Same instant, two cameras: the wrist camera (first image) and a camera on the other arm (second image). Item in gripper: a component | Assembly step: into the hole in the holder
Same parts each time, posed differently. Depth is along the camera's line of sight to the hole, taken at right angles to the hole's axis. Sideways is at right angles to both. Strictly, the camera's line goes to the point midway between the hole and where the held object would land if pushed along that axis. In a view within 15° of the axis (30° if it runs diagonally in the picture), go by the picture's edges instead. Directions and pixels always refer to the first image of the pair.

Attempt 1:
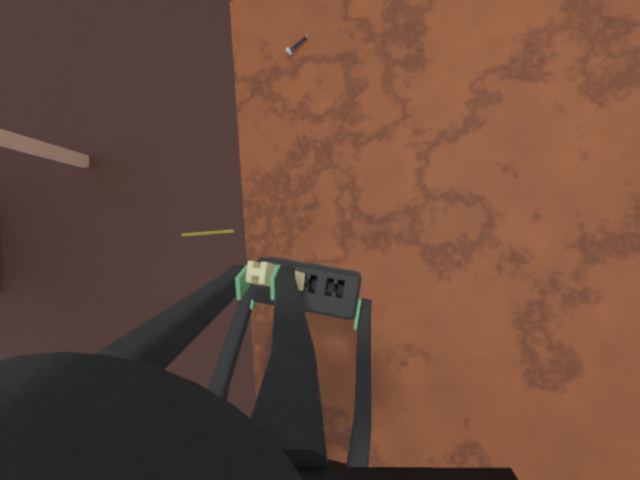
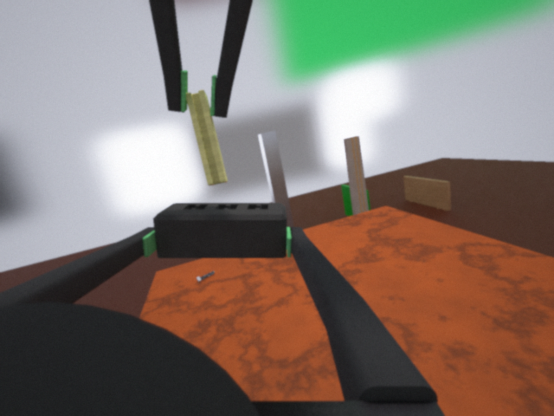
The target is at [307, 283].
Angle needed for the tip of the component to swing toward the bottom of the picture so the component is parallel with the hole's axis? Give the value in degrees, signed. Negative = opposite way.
-10
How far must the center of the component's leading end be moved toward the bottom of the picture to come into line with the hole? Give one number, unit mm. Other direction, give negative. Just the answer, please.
2
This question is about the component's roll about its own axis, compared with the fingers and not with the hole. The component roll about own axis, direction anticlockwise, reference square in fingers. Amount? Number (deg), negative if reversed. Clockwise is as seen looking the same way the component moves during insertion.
-7
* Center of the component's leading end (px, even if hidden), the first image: [296, 281]
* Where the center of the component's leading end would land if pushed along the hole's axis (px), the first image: [300, 279]

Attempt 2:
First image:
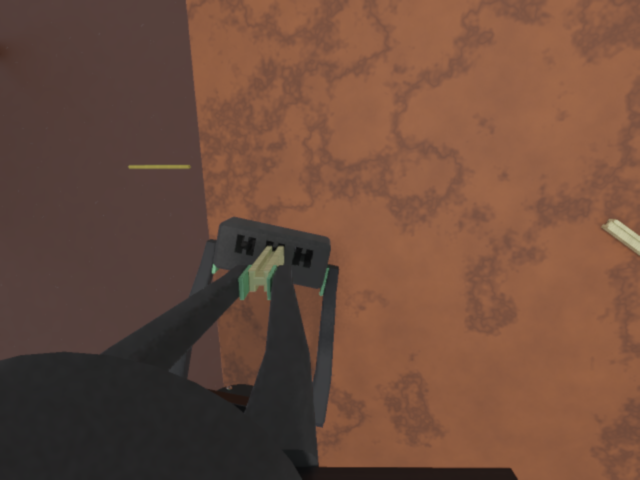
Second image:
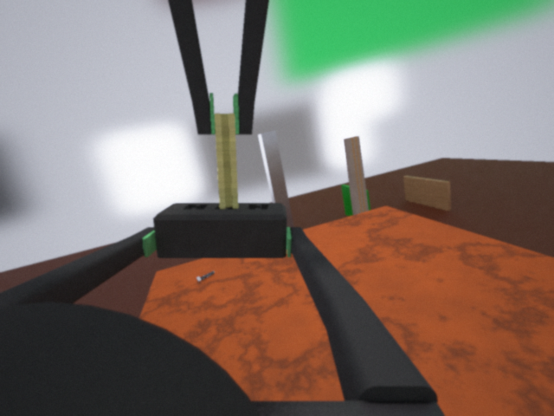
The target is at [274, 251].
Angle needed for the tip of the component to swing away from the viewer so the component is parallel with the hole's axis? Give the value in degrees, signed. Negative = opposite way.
0
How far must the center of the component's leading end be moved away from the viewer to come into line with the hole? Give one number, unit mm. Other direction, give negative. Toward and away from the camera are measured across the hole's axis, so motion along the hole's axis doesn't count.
-1
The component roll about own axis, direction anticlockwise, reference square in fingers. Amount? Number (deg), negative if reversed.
0
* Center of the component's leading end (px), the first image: [275, 254]
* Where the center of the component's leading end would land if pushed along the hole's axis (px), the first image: [275, 254]

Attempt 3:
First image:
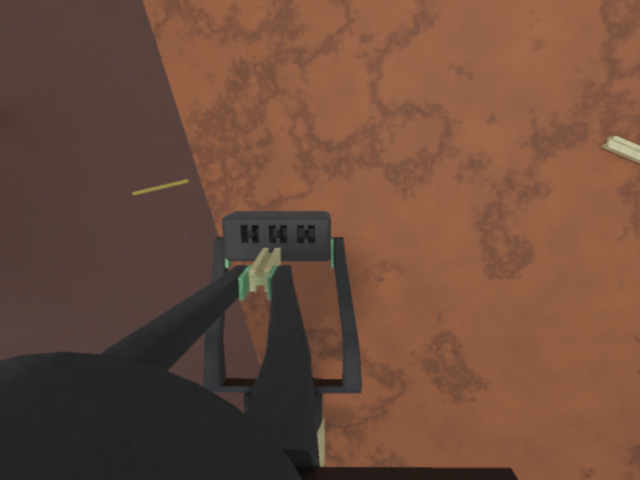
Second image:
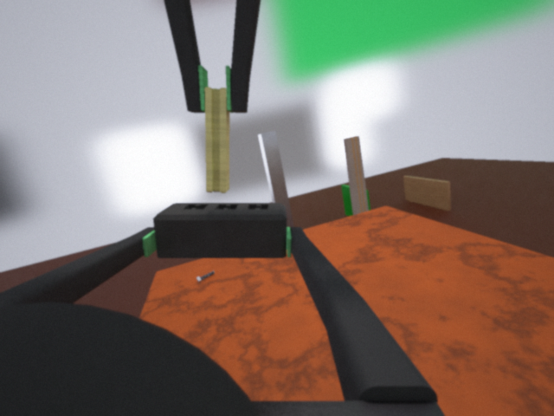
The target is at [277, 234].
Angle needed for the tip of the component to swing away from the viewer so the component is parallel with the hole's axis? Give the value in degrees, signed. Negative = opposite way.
-3
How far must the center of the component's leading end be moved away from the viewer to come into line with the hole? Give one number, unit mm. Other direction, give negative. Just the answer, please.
-11
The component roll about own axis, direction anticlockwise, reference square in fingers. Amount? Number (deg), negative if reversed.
0
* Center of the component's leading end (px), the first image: [272, 255]
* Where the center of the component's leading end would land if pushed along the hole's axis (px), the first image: [274, 251]

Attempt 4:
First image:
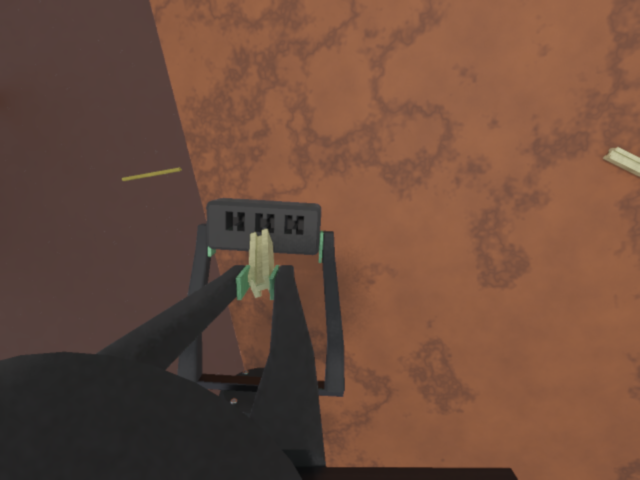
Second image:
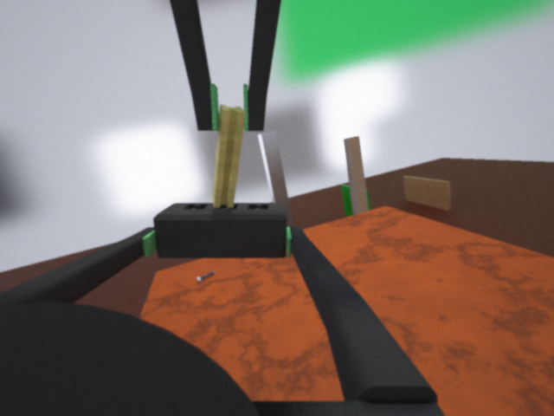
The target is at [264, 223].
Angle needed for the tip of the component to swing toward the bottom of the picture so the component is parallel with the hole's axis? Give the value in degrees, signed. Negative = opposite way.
15
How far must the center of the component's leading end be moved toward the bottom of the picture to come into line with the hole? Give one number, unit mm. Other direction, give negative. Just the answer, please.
-9
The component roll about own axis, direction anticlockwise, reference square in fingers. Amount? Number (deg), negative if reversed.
14
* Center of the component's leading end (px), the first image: [261, 238]
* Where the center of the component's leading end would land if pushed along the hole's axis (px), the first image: [262, 236]

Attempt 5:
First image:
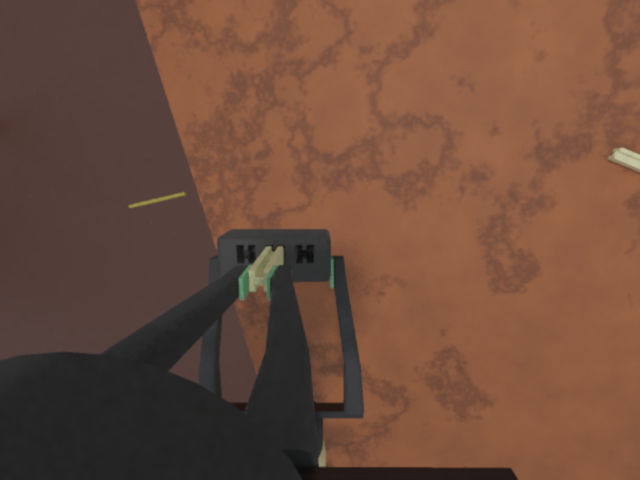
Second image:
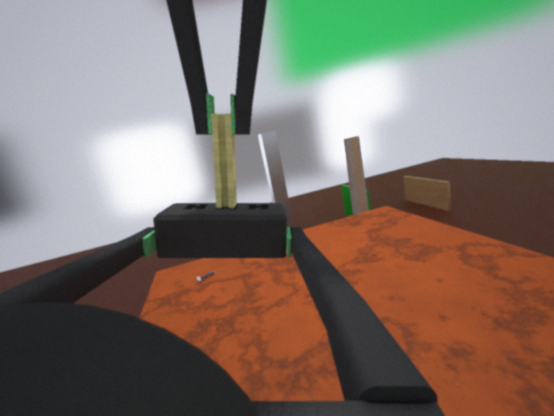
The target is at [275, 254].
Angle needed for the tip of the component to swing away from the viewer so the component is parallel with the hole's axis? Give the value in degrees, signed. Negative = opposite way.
0
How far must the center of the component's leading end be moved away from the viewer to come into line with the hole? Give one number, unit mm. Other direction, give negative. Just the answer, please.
0
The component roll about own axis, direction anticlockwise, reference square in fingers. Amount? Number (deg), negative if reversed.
0
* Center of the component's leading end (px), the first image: [275, 254]
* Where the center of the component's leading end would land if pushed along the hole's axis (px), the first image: [275, 254]
